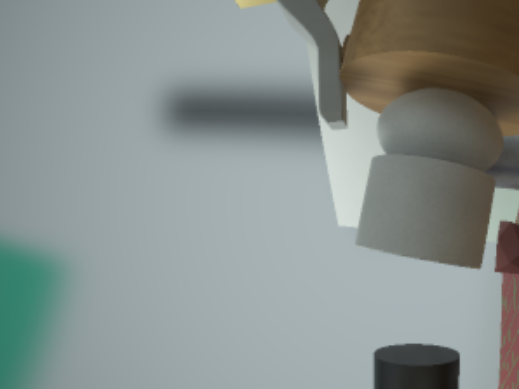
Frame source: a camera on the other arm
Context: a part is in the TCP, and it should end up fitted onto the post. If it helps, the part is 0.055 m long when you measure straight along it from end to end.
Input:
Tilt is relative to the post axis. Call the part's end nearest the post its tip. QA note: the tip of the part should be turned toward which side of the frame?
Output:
Right

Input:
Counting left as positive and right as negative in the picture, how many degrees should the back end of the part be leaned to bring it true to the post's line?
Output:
10°
